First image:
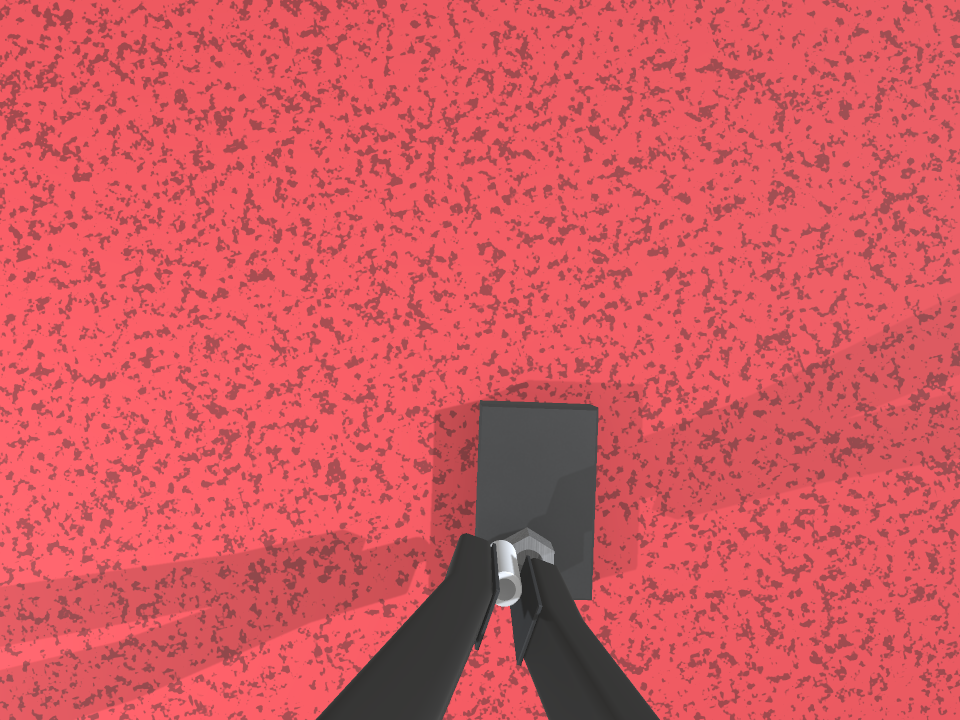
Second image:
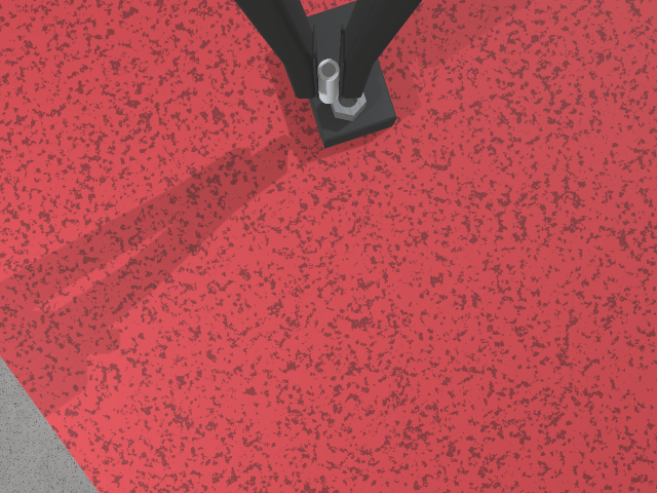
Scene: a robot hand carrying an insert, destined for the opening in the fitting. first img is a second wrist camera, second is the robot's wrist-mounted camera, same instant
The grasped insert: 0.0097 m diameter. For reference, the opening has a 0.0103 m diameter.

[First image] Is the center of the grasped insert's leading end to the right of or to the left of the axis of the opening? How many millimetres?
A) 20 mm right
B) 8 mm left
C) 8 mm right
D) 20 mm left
B
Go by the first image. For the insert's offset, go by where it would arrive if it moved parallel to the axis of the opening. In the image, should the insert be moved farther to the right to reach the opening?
Yes
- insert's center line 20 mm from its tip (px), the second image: (328, 74)
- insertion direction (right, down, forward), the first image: [0.00, 0.00, 1.00]
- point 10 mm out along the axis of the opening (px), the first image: (531, 578)
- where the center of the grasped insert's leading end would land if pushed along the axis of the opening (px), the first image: (500, 552)
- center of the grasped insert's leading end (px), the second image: (328, 94)
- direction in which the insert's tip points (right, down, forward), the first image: [0.00, 0.00, 1.00]
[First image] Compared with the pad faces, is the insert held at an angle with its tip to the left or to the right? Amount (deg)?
0°
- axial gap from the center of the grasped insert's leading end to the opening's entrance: 2 mm
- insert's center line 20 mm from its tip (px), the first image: (504, 583)
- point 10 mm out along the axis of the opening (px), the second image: (349, 88)
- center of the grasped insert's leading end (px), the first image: (501, 554)
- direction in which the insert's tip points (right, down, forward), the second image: [0.01, 0.00, 1.00]
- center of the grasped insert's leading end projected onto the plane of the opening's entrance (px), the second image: (328, 96)
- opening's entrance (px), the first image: (528, 565)
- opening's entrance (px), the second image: (347, 97)
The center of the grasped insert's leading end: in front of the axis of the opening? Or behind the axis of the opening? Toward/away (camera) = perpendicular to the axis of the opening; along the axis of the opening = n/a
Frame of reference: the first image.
in front
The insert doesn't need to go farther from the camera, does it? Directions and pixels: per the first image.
Yes, it does.
